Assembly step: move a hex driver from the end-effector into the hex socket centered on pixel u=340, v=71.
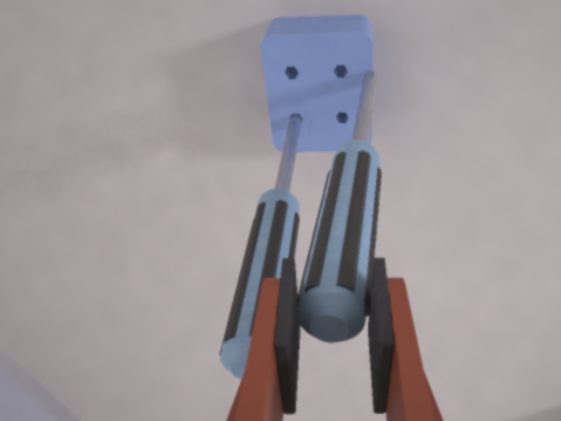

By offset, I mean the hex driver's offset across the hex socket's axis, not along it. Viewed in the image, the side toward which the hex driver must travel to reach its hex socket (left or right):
Left
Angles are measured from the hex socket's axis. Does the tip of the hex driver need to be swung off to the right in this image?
No.
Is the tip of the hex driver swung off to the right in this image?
Yes.
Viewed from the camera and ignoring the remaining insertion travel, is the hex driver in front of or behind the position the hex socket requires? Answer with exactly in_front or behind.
behind
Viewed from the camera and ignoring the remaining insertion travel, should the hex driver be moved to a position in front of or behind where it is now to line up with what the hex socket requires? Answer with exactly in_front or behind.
in_front
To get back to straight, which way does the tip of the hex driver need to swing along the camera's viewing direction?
Toward the camera
